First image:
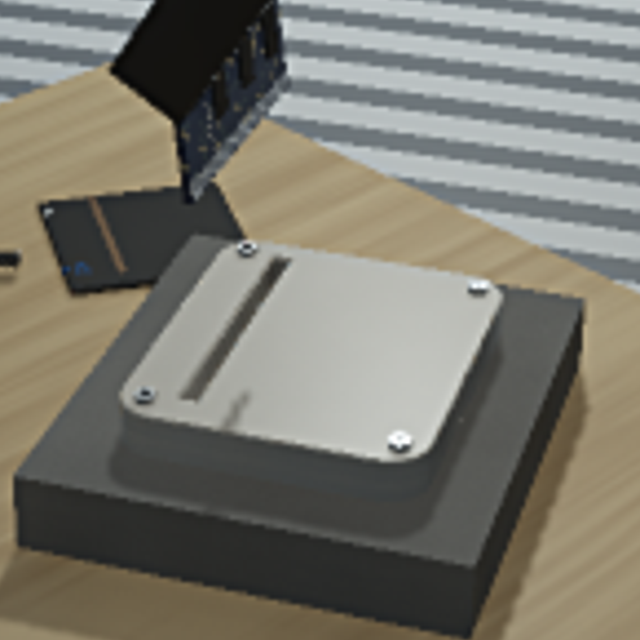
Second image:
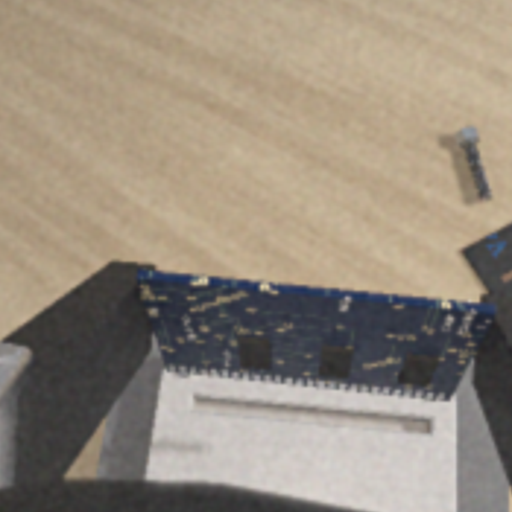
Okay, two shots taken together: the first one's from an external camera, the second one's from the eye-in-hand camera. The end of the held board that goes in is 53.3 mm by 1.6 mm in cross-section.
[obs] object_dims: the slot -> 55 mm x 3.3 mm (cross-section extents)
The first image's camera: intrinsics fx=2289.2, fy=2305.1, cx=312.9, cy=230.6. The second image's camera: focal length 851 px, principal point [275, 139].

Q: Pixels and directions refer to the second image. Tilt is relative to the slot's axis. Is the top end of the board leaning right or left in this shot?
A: Right.
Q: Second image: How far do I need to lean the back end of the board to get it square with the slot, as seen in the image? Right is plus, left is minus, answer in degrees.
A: -2°
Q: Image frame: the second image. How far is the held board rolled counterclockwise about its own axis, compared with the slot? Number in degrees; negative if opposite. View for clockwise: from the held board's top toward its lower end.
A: 0
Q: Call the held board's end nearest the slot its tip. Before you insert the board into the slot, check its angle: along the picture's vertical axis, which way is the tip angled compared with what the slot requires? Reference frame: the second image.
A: Down
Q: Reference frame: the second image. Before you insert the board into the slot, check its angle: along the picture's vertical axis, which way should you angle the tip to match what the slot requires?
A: Up
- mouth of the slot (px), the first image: [237, 324]
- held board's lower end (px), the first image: [239, 143]
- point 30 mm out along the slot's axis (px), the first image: [236, 186]
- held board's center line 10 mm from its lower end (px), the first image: [232, 93]
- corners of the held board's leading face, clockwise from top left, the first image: [280, 89], [287, 89], [194, 203], [185, 203]
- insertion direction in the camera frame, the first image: [-0.01, 0.88, 0.48]
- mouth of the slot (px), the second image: [310, 414]
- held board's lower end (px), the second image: [307, 382]
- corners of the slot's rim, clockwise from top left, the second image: [193, 395], [430, 418], [430, 433], [190, 410]
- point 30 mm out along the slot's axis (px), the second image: [309, 388]
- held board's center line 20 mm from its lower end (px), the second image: [310, 344]
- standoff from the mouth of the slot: 39 mm
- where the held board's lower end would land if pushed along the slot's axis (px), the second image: [308, 417]
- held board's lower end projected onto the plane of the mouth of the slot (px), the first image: [240, 326]
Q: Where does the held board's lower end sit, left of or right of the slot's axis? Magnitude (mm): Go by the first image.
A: 1 mm right
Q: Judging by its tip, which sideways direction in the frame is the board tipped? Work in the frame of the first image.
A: Right
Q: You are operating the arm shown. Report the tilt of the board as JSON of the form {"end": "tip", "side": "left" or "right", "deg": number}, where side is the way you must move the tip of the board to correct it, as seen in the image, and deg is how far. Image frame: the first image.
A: {"end": "tip", "side": "left", "deg": 7}
